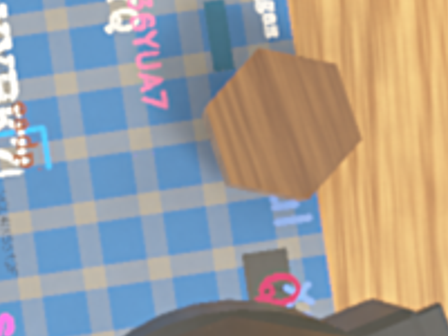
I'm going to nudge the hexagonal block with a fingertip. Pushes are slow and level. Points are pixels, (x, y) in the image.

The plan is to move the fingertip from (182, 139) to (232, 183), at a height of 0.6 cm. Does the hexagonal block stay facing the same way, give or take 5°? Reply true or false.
false
